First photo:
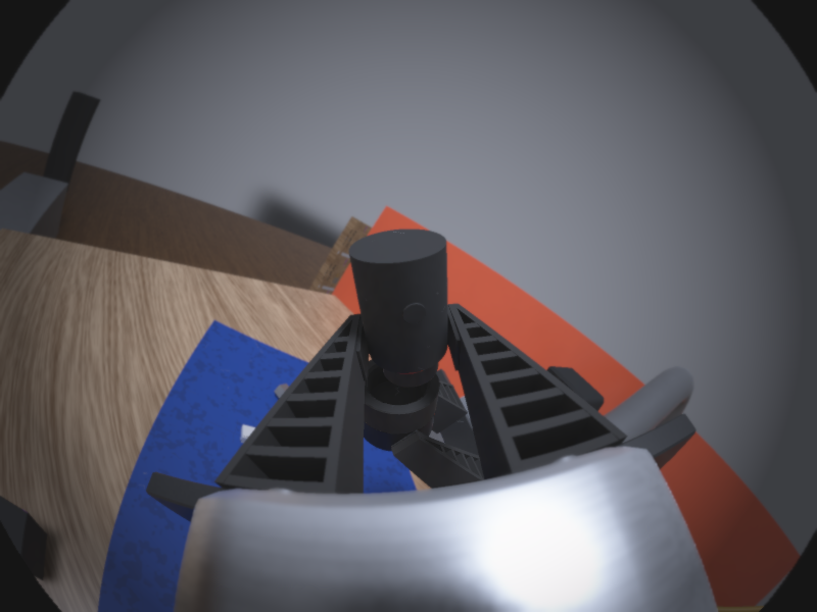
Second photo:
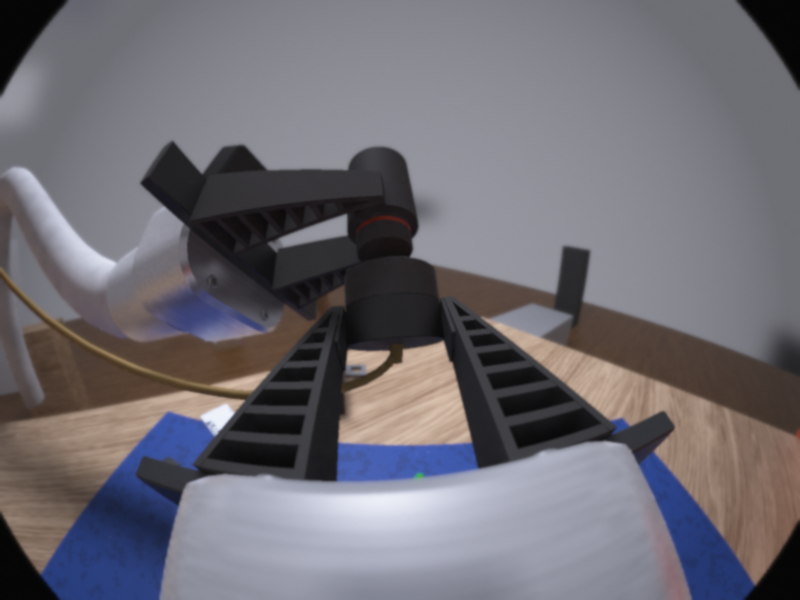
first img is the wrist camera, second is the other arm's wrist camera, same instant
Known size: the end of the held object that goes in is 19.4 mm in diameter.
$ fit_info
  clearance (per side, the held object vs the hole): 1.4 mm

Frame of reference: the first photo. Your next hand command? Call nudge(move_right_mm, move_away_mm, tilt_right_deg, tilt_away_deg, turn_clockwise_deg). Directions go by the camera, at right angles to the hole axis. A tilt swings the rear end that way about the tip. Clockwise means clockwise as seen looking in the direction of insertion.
nudge(-4.5, -0.2, 8, 3, 0)
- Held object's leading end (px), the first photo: (410, 367)
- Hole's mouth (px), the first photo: (397, 380)
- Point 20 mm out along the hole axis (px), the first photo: (398, 335)
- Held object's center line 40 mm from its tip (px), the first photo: (399, 260)
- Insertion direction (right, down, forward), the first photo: [-0.06, 0.87, 0.50]
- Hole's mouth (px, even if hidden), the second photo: (390, 275)
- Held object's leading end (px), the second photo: (385, 253)
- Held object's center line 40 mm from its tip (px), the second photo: (378, 177)
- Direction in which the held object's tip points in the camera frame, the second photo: [0.11, 0.91, -0.40]
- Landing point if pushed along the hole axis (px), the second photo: (386, 271)
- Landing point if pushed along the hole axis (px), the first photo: (409, 380)
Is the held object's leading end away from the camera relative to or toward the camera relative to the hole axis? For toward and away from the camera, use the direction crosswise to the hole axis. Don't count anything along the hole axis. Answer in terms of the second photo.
Toward
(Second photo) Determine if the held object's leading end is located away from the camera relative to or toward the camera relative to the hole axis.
Toward
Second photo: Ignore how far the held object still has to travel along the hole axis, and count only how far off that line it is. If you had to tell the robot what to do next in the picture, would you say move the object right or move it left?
I'd say move it right.
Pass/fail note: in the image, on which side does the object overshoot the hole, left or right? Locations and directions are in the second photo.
Left
